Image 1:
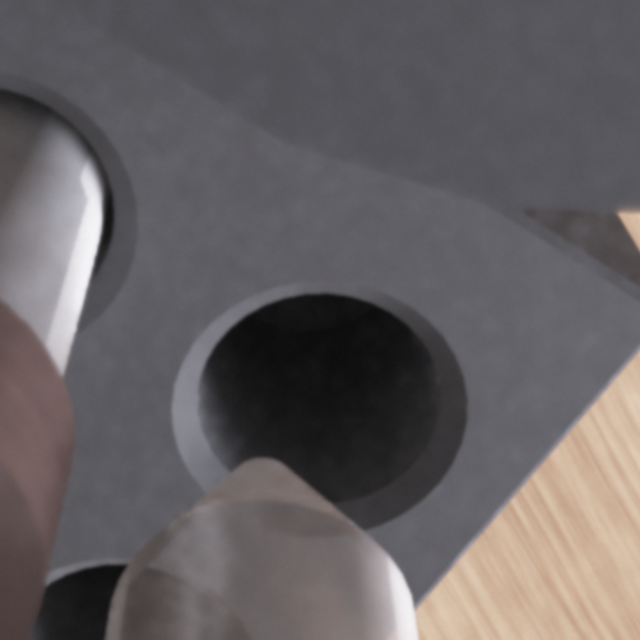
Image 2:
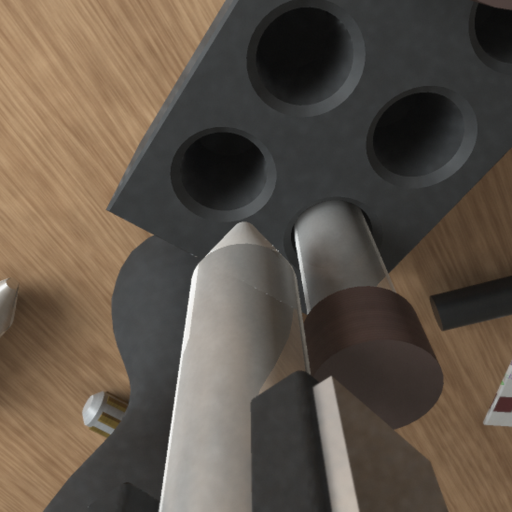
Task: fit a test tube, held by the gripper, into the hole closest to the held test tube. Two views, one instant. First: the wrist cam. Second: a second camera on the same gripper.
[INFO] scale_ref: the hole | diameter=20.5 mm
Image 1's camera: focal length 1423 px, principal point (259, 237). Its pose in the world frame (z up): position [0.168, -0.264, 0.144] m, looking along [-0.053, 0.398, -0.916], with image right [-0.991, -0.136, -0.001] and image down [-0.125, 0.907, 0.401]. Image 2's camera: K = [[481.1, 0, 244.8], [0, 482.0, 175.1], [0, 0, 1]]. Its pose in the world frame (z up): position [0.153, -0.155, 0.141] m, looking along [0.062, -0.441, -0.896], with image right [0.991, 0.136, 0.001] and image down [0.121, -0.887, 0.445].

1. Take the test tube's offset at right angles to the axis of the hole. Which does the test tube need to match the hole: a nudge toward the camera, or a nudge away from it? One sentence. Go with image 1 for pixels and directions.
It needs a nudge away from the camera.

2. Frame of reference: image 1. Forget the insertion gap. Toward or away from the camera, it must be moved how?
Away from the camera

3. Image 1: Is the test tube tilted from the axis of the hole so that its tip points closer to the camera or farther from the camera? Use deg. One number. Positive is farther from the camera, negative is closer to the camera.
2.1

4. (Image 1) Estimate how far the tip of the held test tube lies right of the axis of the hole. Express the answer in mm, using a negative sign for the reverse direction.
-4.6

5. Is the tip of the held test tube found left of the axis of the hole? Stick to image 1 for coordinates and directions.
Yes
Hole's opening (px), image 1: (319, 414)
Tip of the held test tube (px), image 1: (262, 486)
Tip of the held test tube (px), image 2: (244, 231)
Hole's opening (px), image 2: (223, 176)
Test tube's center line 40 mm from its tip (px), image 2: (244, 409)
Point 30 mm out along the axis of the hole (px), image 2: (216, 253)
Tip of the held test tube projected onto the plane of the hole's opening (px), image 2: (244, 192)
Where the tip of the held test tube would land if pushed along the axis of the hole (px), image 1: (262, 371)

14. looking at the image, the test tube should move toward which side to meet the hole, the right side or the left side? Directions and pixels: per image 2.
the left side

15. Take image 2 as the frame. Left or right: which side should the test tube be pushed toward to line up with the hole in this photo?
left
